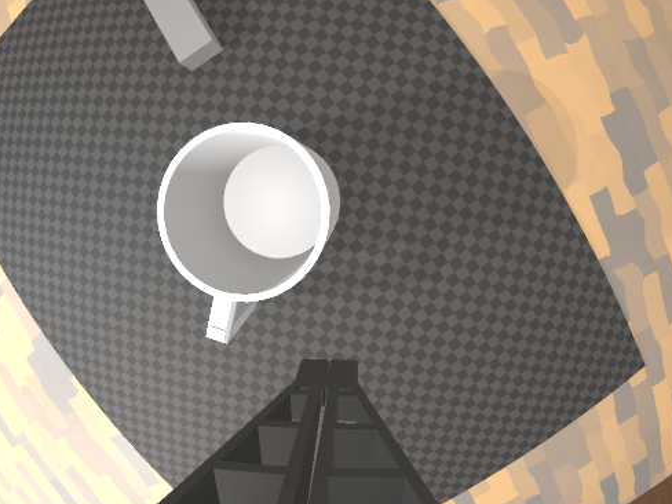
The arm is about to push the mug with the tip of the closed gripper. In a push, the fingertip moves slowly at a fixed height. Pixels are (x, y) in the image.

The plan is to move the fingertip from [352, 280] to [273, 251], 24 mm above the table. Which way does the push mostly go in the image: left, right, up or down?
left

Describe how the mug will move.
It slides, and turns clockwise by about 35° (seen from above).
